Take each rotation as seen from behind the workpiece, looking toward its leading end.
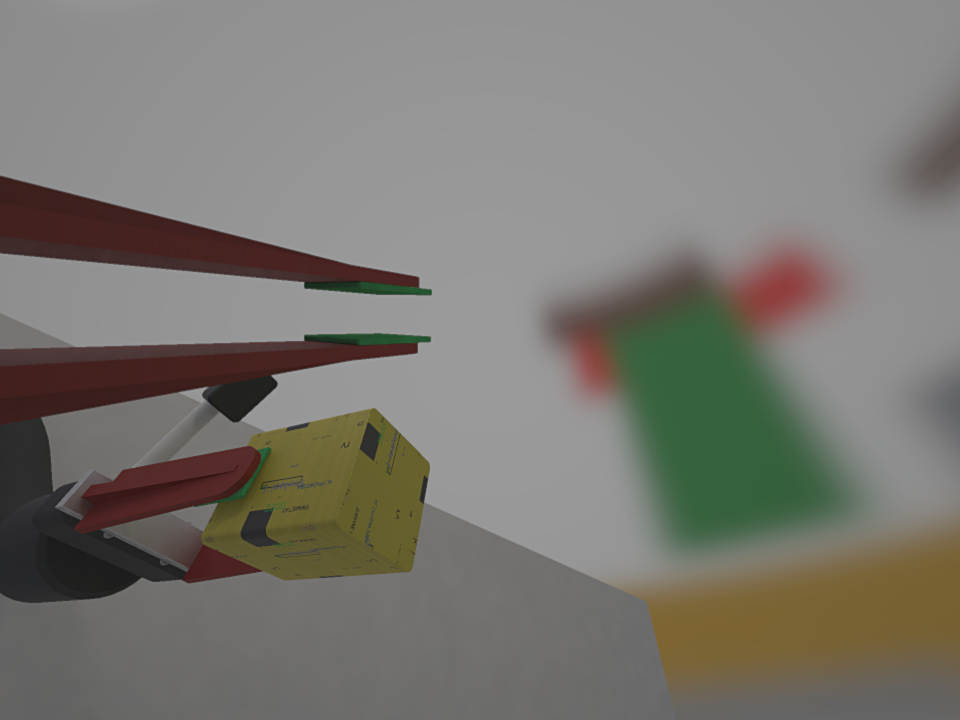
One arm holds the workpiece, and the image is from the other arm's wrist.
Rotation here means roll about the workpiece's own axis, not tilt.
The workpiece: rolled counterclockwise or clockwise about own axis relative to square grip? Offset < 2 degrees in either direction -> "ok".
clockwise
